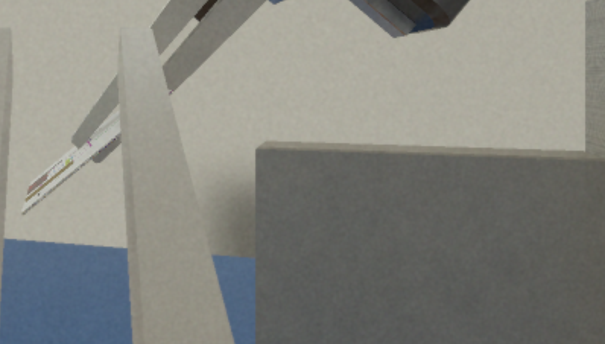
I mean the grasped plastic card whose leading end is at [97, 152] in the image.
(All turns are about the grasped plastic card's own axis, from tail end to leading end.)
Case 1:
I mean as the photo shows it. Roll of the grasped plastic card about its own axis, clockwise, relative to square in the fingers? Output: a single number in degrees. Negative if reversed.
10
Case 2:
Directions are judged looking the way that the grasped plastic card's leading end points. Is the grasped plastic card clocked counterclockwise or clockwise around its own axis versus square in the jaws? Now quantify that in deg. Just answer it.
Counterclockwise, 10°
